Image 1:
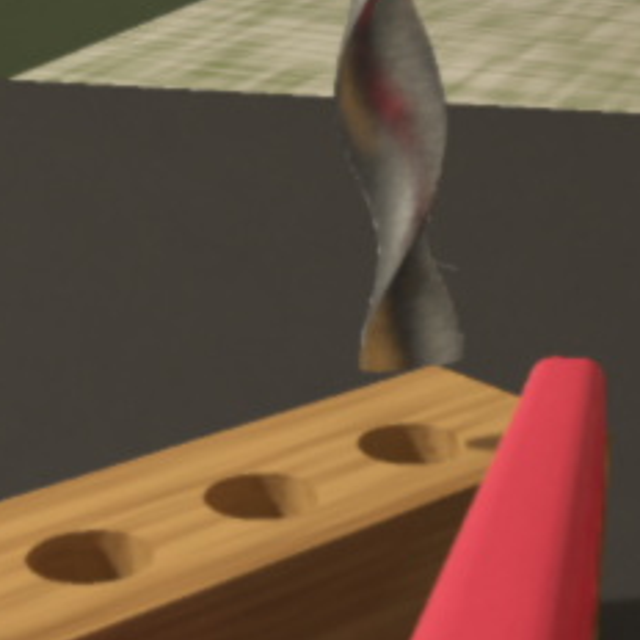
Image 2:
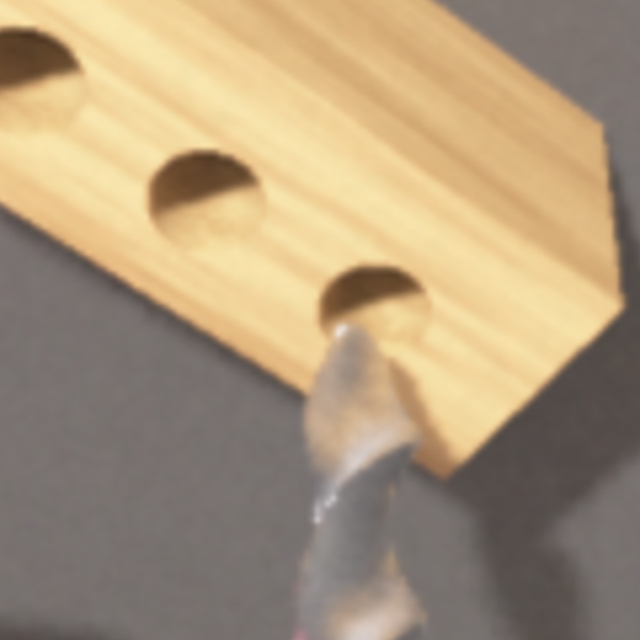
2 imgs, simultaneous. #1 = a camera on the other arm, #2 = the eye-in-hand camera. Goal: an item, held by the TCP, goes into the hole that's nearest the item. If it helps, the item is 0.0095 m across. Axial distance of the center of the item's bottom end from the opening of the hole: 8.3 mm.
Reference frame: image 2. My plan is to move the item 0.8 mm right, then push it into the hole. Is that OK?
Not yet. Tilt the item's rear end 7° farther from the camera, pivoting on its leading end. Then make that move, and guide it straight in.
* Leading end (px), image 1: x=413, y=361
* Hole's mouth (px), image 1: x=411, y=444
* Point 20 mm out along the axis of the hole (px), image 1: x=418, y=232
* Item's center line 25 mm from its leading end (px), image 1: x=387, y=85
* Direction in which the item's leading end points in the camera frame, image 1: [0.05, 0.95, 0.32]
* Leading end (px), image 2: x=364, y=373
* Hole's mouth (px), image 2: x=374, y=312
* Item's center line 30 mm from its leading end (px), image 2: x=360, y=587
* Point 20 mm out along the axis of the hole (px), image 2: x=373, y=465
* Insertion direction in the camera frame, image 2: [0.01, -0.74, 0.67]
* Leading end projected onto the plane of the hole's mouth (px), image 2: x=364, y=312
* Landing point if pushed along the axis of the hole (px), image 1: x=410, y=447

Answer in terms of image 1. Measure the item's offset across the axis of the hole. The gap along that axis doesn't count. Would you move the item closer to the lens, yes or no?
No

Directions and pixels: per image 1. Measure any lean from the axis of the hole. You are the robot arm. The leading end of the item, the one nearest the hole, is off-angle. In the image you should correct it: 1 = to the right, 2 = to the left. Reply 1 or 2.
2

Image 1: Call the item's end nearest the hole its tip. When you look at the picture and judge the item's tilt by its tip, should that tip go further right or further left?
The tip should go further left.
